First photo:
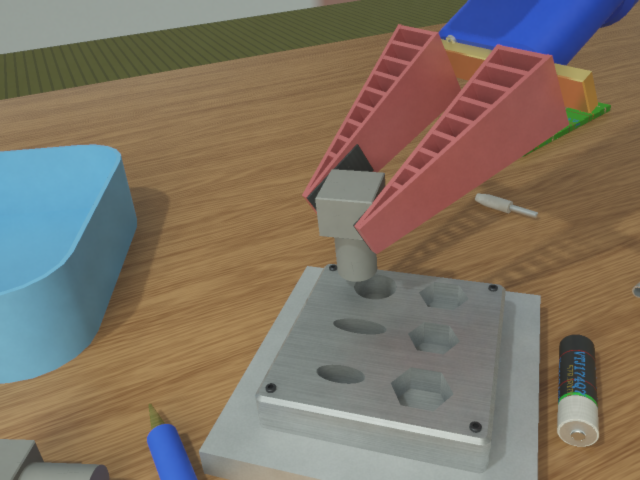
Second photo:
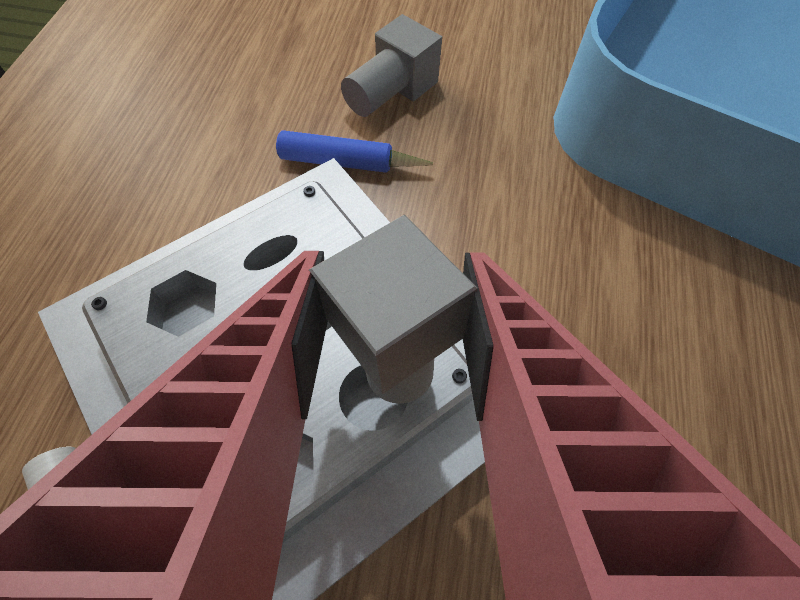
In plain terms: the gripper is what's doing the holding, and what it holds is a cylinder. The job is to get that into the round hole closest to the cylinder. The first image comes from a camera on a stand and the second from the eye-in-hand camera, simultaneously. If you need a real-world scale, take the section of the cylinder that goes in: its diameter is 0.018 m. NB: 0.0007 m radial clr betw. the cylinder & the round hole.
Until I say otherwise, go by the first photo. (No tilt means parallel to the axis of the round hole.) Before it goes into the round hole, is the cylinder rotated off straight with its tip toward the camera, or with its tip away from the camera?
It's rotated with its tip away from the camera.
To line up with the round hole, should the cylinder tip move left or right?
right
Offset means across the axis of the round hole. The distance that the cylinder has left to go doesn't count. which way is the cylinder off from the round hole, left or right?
left
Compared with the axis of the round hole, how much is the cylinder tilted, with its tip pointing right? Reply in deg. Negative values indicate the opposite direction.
2
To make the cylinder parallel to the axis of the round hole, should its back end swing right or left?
right
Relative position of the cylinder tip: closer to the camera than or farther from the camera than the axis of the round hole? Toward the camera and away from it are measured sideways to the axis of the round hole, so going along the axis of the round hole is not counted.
farther
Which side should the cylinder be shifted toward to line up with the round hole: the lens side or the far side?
the lens side
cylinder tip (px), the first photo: (357, 268)
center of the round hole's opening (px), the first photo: (375, 286)
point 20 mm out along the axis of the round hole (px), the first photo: (374, 249)
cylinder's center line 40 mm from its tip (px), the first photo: (351, 193)
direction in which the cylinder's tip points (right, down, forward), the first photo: [0.10, 0.80, 0.60]
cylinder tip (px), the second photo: (400, 371)
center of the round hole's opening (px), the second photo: (373, 395)
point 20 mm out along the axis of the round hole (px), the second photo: (370, 372)
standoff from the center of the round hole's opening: 8.1 mm
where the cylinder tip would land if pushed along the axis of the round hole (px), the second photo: (399, 380)
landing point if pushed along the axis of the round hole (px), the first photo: (357, 283)
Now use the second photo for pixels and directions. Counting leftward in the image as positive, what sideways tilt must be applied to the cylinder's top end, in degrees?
-3°
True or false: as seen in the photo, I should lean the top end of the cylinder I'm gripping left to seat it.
False
